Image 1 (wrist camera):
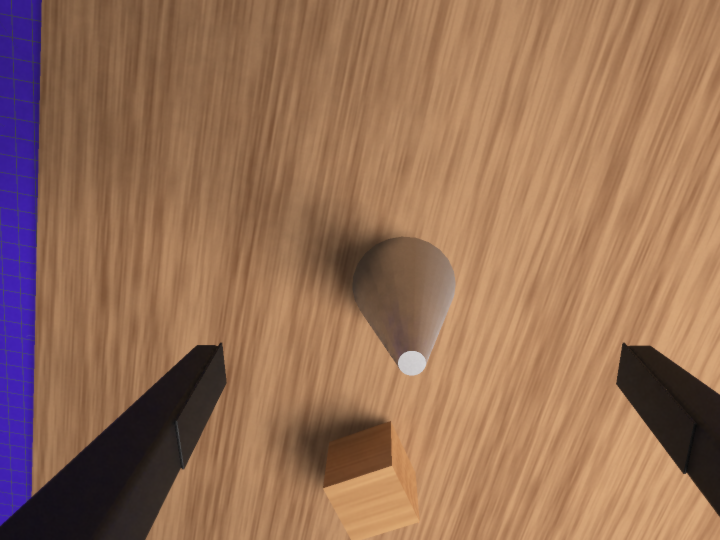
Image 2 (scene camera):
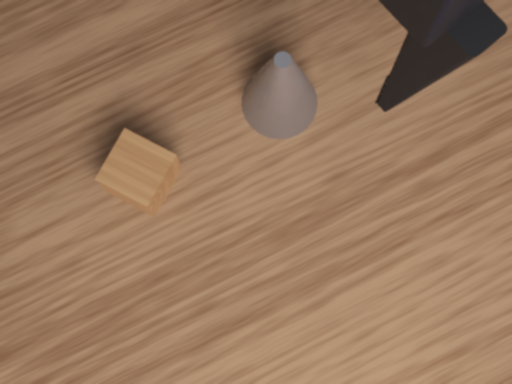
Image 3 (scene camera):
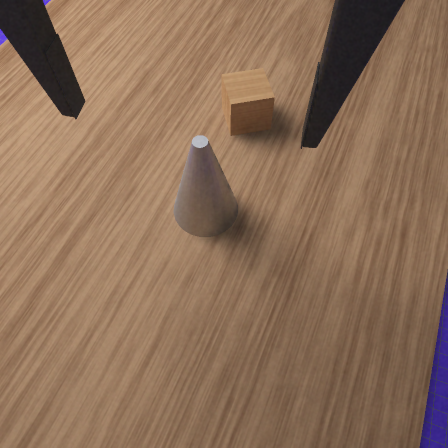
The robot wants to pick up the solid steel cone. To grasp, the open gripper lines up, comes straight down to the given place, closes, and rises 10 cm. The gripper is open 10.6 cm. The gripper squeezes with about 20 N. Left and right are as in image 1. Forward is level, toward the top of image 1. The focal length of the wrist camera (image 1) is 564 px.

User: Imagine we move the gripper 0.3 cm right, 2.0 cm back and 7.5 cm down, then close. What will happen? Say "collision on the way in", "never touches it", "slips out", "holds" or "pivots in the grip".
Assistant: holds
